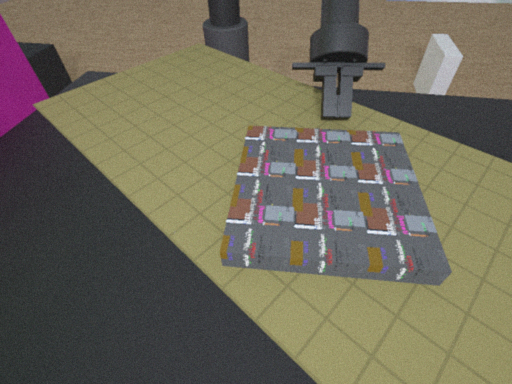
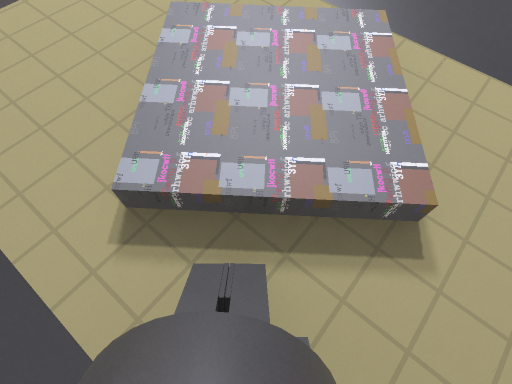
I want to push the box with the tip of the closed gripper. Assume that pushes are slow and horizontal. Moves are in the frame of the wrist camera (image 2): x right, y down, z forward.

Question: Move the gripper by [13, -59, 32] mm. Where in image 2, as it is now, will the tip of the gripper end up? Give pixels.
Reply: [257, 162]

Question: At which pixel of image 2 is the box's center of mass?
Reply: [275, 93]

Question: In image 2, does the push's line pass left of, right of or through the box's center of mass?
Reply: Through it

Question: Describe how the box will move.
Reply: It slides along with almost no turn.

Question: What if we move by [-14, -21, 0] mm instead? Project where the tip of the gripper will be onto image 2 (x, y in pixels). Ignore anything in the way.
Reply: [199, 236]

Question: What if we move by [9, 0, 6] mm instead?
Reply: [250, 277]
